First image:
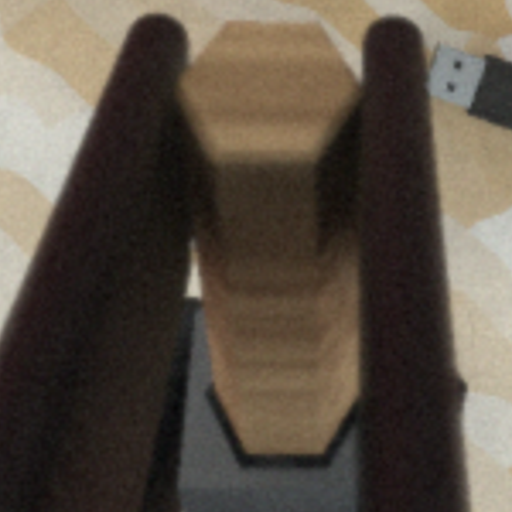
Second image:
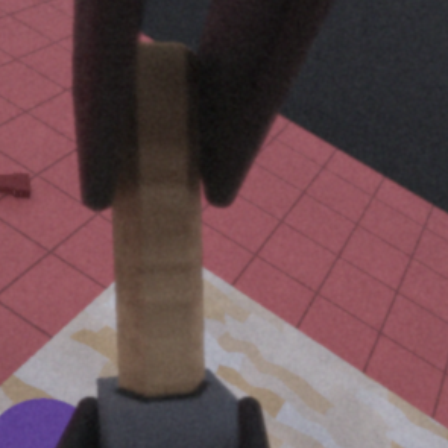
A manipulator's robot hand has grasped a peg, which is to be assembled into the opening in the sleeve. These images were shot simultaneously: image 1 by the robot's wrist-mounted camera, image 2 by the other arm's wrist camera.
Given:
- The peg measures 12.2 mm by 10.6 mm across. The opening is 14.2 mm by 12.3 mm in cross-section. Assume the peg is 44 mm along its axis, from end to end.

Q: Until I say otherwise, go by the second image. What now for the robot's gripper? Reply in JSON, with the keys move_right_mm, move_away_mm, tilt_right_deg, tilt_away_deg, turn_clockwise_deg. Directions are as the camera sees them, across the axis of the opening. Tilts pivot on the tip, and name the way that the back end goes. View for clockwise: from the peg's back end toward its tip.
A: {"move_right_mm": 0.0, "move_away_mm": 0.0, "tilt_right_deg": 0, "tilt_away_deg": 0, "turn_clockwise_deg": 0}
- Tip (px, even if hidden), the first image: [287, 392]
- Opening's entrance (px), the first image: [287, 394]
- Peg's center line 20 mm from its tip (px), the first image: [280, 275]
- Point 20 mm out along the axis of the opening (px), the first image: [280, 278]
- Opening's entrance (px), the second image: [162, 387]
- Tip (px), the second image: [162, 384]
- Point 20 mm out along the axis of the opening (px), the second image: [158, 244]
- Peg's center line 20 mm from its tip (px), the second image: [158, 241]
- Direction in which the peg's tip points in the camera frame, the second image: [0.02, 0.99, 0.15]
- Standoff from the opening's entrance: 0 mm
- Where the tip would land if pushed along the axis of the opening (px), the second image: [162, 387]
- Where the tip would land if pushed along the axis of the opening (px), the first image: [287, 394]
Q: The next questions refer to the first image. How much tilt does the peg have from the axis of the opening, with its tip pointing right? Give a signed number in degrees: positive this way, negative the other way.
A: 0
